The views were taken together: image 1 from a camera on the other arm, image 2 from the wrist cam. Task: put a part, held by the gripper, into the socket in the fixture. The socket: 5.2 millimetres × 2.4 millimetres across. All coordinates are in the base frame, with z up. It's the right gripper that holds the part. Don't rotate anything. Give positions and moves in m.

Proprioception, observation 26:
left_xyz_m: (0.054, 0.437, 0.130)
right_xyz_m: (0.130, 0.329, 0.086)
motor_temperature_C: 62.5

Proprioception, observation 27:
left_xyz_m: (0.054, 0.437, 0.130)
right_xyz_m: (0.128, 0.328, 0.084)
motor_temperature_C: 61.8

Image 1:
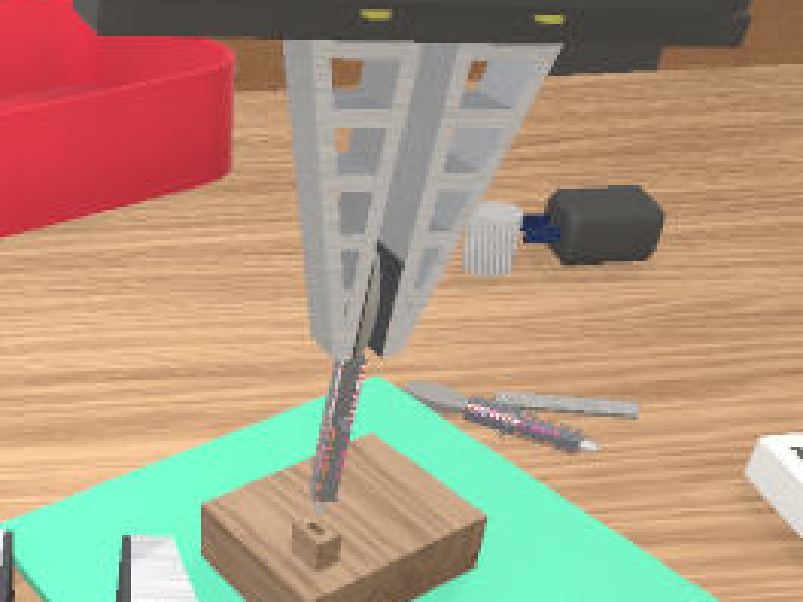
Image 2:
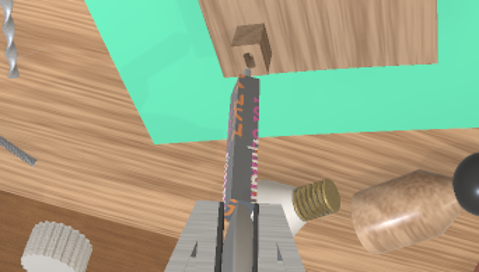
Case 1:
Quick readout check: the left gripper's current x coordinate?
0.054
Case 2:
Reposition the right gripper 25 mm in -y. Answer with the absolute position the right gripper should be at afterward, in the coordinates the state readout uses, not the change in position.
(0.128, 0.303, 0.084)
